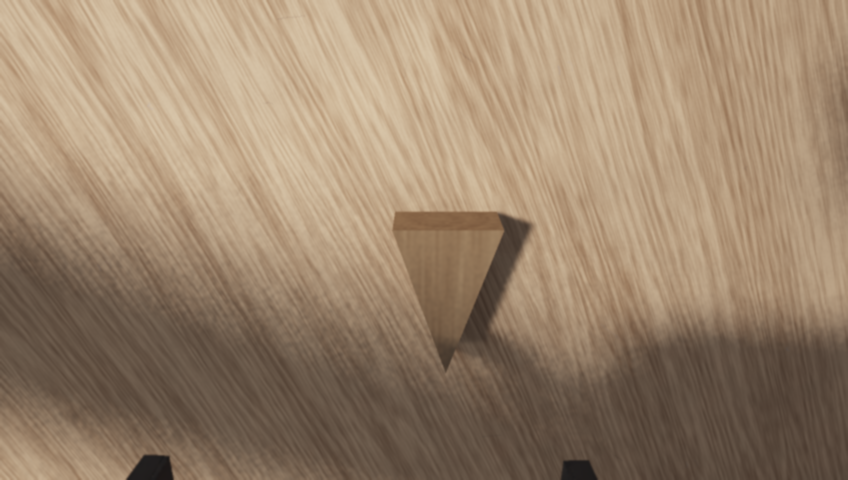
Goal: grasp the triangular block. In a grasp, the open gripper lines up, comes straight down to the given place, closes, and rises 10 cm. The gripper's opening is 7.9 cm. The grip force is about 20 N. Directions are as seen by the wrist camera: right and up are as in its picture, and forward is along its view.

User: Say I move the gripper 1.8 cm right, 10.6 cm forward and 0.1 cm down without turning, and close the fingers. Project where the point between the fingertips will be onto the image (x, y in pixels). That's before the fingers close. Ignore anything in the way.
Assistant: [441, 364]

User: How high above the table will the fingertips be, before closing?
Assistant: 1.2 cm

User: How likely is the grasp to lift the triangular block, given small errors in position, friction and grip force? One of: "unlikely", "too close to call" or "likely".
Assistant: too close to call

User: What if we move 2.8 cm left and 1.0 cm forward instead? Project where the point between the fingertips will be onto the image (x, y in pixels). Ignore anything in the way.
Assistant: [245, 456]

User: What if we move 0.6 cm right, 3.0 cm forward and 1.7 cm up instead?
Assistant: [403, 360]
